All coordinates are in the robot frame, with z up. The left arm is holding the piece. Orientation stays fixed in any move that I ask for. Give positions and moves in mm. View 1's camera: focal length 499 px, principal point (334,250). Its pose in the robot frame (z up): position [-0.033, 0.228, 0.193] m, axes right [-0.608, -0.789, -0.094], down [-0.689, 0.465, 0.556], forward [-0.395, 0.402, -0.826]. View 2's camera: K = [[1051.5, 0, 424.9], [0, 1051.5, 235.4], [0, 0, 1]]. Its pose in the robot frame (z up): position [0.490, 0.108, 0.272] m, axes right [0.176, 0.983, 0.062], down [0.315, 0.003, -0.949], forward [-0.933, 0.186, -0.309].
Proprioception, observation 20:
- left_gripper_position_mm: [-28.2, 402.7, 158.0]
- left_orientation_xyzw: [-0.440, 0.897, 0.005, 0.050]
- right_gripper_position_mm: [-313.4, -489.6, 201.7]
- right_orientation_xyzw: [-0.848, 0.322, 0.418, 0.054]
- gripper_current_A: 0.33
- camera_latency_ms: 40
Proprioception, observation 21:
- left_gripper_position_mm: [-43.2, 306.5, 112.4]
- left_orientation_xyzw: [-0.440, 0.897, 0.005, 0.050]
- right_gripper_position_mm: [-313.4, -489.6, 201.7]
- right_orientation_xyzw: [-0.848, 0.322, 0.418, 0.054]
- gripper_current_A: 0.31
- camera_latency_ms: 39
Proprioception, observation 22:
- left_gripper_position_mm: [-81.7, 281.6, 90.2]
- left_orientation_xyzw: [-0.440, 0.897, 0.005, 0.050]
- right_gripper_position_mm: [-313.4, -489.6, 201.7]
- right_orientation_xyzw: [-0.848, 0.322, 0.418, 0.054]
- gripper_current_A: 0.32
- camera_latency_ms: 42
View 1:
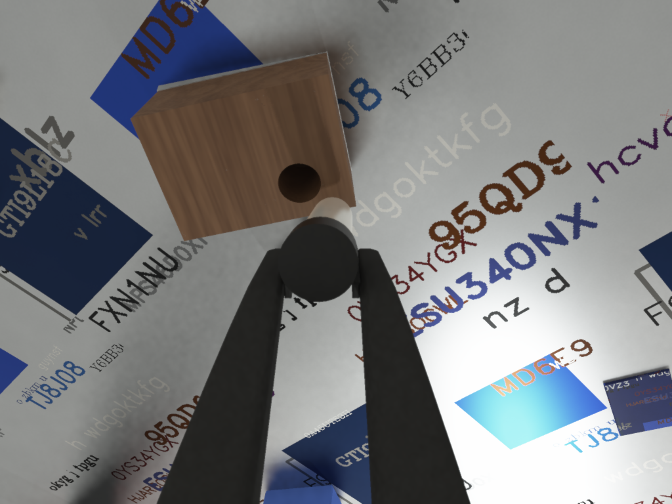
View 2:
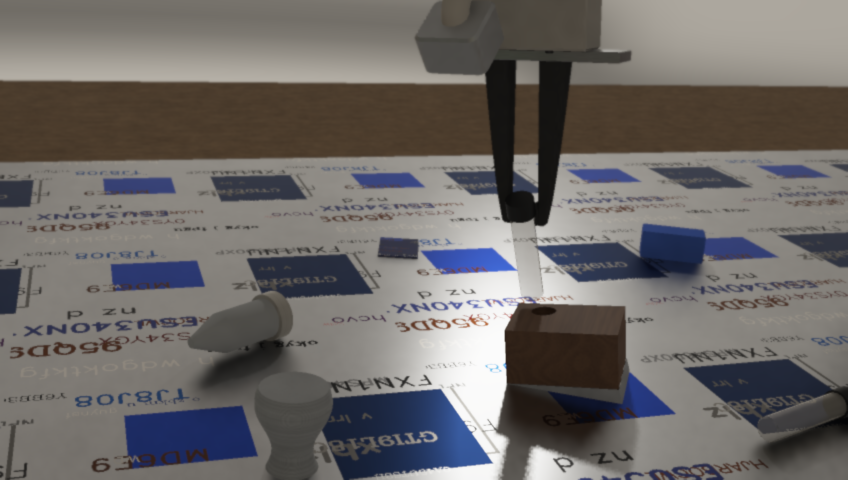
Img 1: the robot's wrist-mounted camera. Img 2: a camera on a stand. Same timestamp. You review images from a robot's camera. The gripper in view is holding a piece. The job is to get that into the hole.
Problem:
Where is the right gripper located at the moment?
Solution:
[-313.4, -489.6, 201.7]
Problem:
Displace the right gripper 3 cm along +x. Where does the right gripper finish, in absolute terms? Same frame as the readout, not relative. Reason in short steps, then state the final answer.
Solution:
Now at [-313.4, -489.6, 201.7]
Move by [30.0, 0.0, 0.0]
x: -313.4 + 30.0 = -283.4
y: -489.6 + 0.0 = -489.6
z: 201.7 + 0.0 = 201.7
Final answer: [-283.4, -489.6, 201.7]
